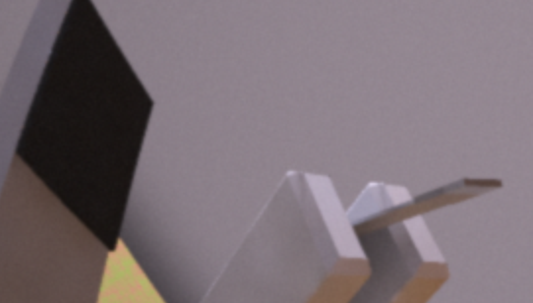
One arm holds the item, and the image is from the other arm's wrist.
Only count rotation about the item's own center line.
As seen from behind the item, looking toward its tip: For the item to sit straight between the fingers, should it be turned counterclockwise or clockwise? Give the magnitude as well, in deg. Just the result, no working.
Counterclockwise, 4 deg

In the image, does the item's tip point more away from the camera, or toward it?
Toward
